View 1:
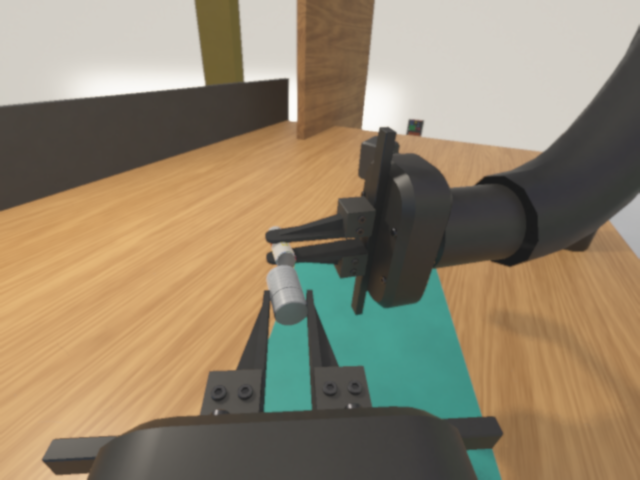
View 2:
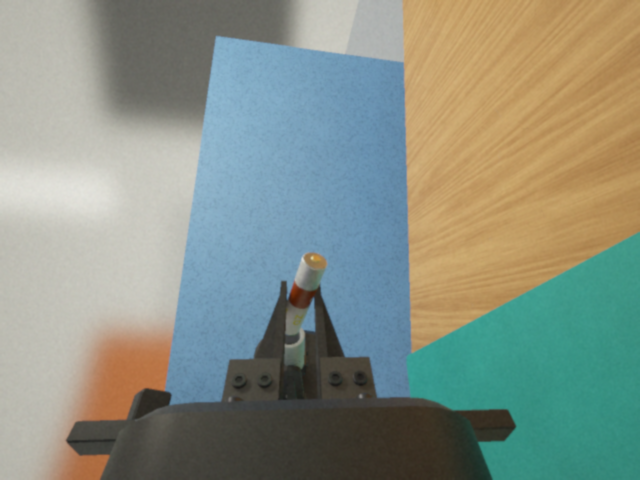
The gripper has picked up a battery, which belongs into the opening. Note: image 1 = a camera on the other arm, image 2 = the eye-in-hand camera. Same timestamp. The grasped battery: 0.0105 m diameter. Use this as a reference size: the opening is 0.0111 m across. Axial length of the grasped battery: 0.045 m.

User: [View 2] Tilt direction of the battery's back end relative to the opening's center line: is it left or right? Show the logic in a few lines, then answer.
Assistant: Tip at (289, 326)
30 mm back along its center line: (305, 284)
If it were straight, that would be at (287, 281)
The difference has a component of 17.9 px right
At about 2.36 px/mm, that's 17.9 / 2.36 = 7.6 mm
Its back end leans asin(7.6 / 30) = 15° that way, so its tip points left
Answer: right
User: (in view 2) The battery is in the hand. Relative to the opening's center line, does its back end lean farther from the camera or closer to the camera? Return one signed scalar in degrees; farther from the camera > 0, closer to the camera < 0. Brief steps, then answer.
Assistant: Tip at (289, 326)
30 mm back along its center line: (305, 284)
If it were straight, that would be at (287, 281)
The difference has a component of 1.7 px closer to the camera
At about 1.65 px/mm, that's 1.7 / 1.65 = 1.0 mm
Its back end leans asin(1.0 / 30) = 2° that way, so its tip points farther from the camera
Answer: -2
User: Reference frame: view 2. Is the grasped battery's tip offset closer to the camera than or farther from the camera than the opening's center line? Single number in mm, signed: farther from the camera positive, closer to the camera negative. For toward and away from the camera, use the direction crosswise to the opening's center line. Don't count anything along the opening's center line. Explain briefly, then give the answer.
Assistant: View 2: tip at (289, 326), opening at (289, 334)
View 1: tip at (286, 261), opening at (281, 277)
Let g be the gap along the axis, d the offset away from view 2's camera, and s the offset to the right in view 2
s ≈ -0.1 mm
In view 2 it looks 3.7 mm out along the axis: 0.6 g + 0.8 d = 3.7
In view 1 it looks 4.4 mm across the axis (right is positive): -0.97 d - 0.24 s = 4.4
Solving: g = 12.2 mm, d = -4.5 mm
Answer: -4.5
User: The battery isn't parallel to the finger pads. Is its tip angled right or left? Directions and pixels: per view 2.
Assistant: left
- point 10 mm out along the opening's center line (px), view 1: (278, 264)
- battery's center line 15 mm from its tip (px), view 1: (282, 250)
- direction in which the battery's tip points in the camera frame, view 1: [0.25, 0.34, -0.91]
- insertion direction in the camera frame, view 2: [-0.04, 0.80, 0.60]
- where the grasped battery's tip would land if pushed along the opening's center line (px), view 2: (289, 342)
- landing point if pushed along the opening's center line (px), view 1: (290, 276)
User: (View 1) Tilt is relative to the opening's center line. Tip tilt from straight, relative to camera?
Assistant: 15° toward the camera.
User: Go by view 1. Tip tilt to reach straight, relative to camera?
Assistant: 15° away from the camera.
